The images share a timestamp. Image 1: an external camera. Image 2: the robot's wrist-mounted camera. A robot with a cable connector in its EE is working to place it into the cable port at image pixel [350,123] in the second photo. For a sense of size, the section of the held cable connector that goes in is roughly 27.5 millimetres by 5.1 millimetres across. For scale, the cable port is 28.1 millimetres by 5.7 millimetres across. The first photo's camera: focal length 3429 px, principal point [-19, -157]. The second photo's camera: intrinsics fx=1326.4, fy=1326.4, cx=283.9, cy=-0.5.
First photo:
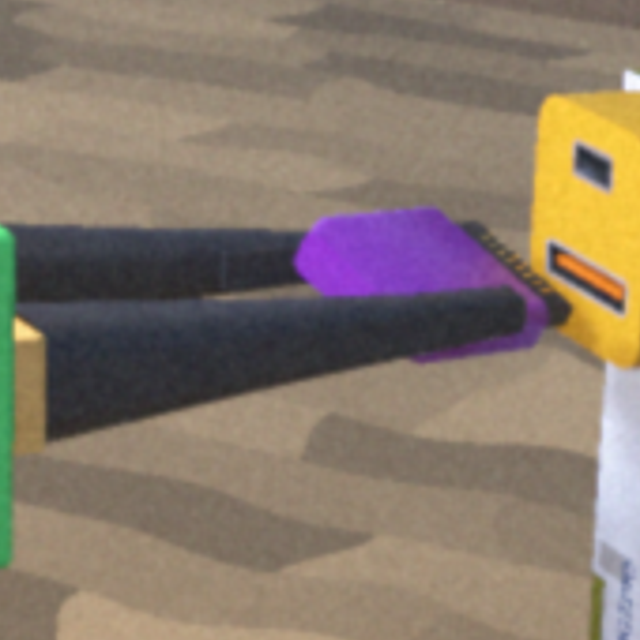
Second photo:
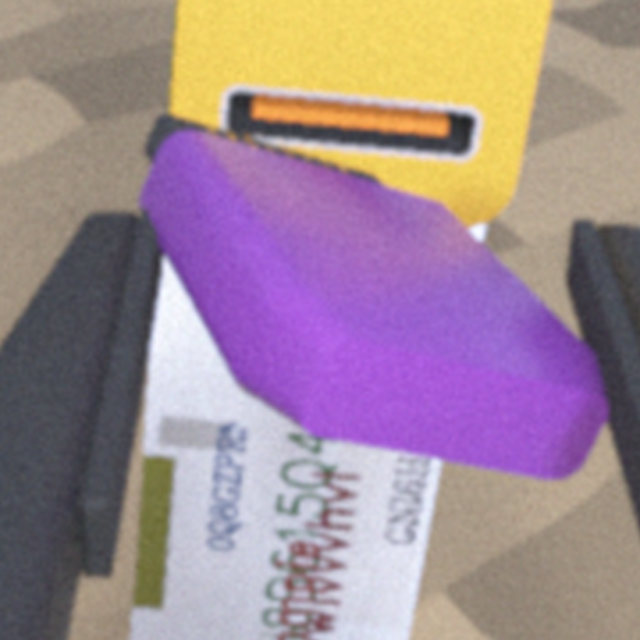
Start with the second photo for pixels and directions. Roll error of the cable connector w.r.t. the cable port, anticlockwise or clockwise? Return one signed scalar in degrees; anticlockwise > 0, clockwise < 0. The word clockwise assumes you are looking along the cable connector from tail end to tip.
-20
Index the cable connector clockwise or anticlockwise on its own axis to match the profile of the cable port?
anticlockwise
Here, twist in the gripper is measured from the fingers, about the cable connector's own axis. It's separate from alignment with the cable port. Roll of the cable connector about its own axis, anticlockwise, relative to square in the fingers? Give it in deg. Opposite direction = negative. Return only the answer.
-24
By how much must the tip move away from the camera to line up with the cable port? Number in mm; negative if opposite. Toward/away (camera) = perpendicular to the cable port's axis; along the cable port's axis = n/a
0
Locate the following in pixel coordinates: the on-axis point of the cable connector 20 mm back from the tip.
[334, 253]
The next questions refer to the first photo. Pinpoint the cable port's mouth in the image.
[585, 277]
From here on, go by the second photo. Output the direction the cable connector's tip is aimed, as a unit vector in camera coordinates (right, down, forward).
[-0.35, -0.31, 0.89]
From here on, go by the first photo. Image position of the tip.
[519, 272]
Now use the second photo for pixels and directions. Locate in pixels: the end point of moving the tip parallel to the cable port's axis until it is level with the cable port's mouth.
[265, 126]
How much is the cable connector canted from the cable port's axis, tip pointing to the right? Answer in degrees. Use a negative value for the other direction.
-21
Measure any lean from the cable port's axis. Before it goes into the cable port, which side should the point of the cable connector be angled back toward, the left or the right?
It should be angled back toward the right.
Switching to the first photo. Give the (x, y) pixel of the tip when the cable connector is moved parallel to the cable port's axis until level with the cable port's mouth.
[559, 269]
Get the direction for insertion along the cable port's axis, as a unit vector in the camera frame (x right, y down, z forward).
[0.94, -0.04, 0.34]
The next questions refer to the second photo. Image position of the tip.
[263, 164]
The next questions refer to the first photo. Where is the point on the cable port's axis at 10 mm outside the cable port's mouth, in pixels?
[537, 281]
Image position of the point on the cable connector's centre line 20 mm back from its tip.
[447, 281]
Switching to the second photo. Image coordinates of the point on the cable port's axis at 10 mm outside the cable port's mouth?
[353, 169]
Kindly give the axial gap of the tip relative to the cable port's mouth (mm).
8 mm
